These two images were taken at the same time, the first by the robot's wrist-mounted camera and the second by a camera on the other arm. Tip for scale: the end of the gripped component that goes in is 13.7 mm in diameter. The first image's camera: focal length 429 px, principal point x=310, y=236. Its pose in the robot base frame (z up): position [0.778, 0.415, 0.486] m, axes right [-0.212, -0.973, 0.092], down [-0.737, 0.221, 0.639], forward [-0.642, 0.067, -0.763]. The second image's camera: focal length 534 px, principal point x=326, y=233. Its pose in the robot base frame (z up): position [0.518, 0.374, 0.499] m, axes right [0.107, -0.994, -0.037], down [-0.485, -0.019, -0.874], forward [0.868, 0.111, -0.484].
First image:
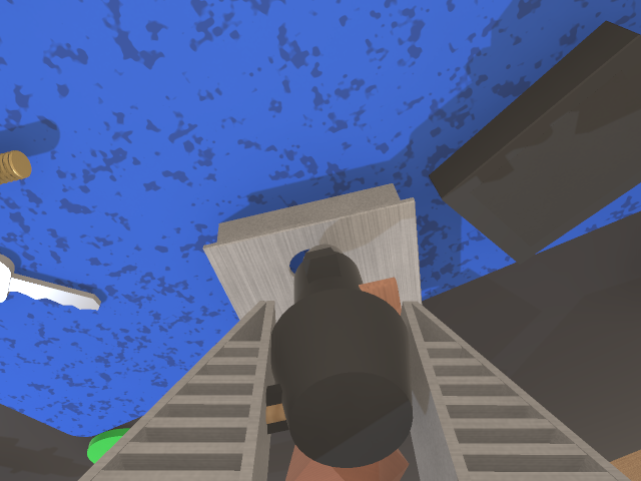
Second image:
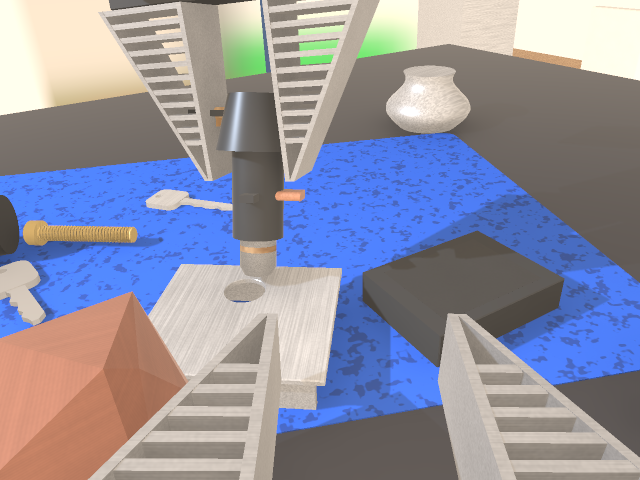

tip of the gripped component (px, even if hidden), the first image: x=323, y=260
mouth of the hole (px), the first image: x=312, y=266
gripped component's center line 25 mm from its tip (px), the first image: x=330, y=300
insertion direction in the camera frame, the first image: [-0.09, -0.64, 0.76]
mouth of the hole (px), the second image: x=245, y=290
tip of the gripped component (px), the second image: x=258, y=273
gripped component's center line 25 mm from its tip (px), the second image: x=258, y=208
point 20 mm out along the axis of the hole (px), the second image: x=238, y=244
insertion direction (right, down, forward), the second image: [0.04, 0.87, 0.48]
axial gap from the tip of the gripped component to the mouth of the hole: 4.1 mm
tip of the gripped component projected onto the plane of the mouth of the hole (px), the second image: x=259, y=282
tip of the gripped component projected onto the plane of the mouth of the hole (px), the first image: x=322, y=251

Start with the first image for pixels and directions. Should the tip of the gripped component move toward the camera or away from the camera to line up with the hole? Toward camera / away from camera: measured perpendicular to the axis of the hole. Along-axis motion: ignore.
away

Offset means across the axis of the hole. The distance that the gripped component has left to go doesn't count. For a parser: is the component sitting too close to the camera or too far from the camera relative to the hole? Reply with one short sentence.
It is too close to the camera.

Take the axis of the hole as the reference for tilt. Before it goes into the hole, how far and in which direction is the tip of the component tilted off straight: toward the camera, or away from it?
19° away from the camera

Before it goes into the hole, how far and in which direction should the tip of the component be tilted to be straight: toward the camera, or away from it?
19° toward the camera

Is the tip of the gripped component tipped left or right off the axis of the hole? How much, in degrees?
0°

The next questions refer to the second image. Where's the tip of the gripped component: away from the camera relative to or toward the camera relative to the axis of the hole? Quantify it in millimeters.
4.0 mm away

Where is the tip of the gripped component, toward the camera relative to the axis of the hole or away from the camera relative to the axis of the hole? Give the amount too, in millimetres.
4.0 mm away
